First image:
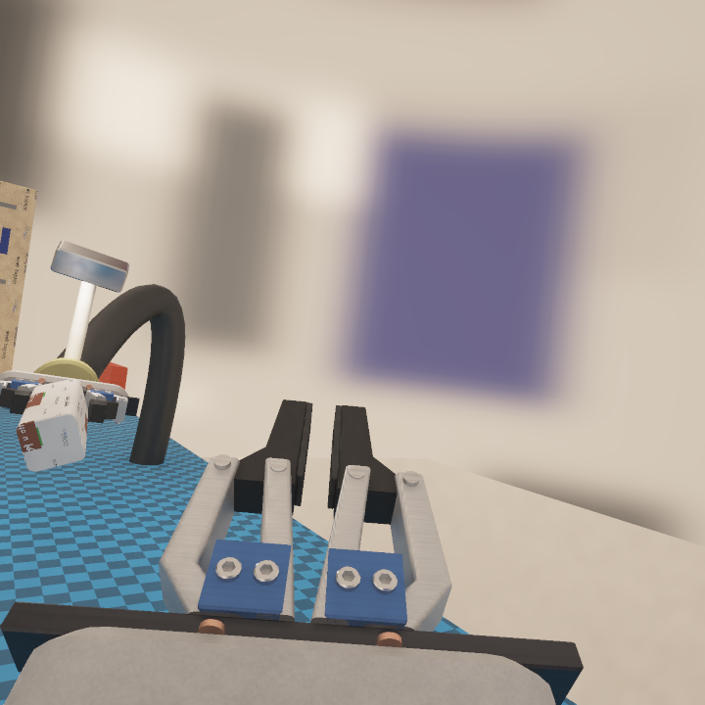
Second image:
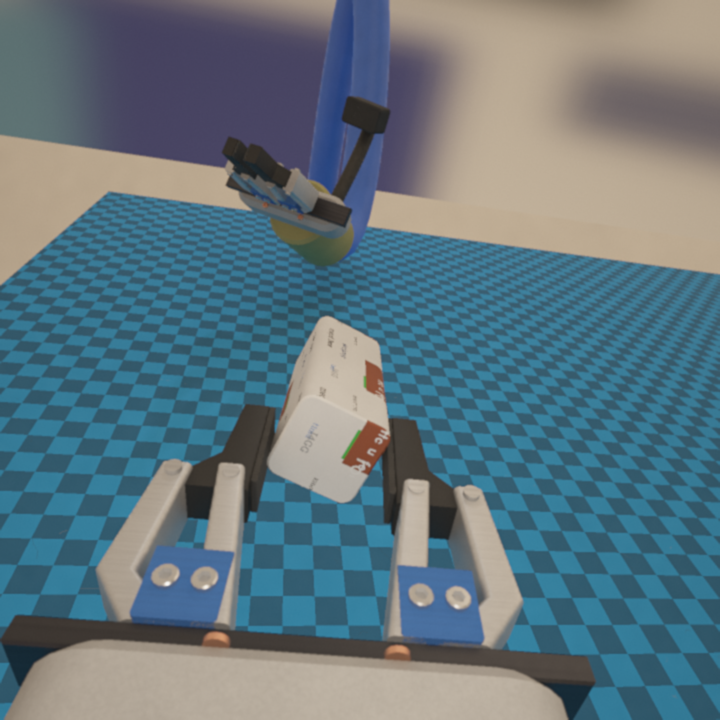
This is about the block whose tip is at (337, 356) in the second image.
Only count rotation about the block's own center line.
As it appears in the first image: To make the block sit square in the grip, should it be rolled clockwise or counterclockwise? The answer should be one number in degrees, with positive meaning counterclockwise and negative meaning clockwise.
-23
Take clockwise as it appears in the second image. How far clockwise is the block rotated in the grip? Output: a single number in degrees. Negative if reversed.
23
